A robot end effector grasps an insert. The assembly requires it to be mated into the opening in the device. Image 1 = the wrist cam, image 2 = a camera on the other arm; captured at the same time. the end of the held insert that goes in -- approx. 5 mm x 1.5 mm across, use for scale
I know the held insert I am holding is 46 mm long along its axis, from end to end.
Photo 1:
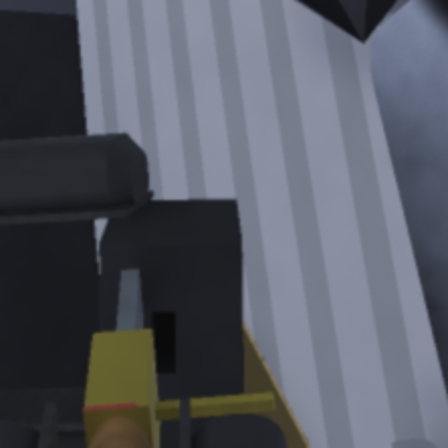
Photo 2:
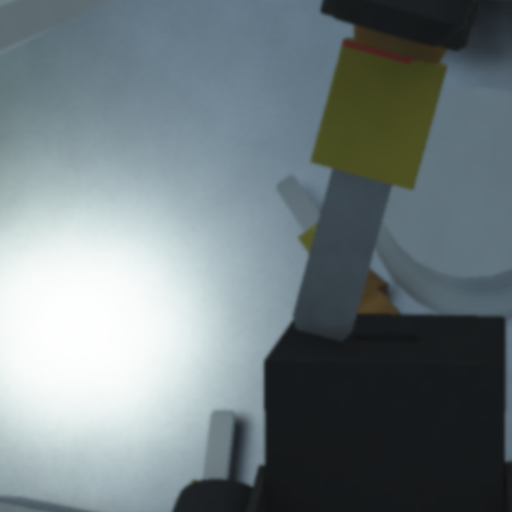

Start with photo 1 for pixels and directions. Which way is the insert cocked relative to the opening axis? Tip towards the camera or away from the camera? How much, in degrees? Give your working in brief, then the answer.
If it were straight, the insert would be seen about 14° from end-on
It's seen about 29° from end-on
Its tail end leans 29 - 14 = 15° away from the camera, so its tip points towards the camera
=> Towards, 15 deg
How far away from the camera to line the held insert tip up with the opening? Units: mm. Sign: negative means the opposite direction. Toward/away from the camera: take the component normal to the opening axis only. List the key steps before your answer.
Photo 1: tip at [132, 289], opening at [163, 343]
Photo 2: tip at [319, 332], opening at [385, 337]
Let g be the gap along the axis, d the offset away from photo 1's camera, and s the offset to the right in photo 1
s ≈ -3.5 mm
In photo 1 it looks -4.3 mm out along the axis: 0.28 g + 0.96 d + 0.05 s = -4.3
In photo 2 it looks 0.4 mm out along the axis: 0.95 g - 0.09 d + 0.29 s = 0.4
Solving: g = 1.1 mm, d = -4.6 mm
=> 4.6
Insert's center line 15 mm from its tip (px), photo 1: [126, 387]
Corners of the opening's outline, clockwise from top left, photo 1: [152, 312], [174, 312], [175, 374], [152, 374]
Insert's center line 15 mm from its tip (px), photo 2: [367, 159]
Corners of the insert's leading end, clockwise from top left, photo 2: [298, 324], [343, 336], [342, 341], [295, 328]
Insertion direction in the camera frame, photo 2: [0.00, 1.00, 0.09]
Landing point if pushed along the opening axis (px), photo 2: [320, 345]
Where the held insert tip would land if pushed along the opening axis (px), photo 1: [133, 286]
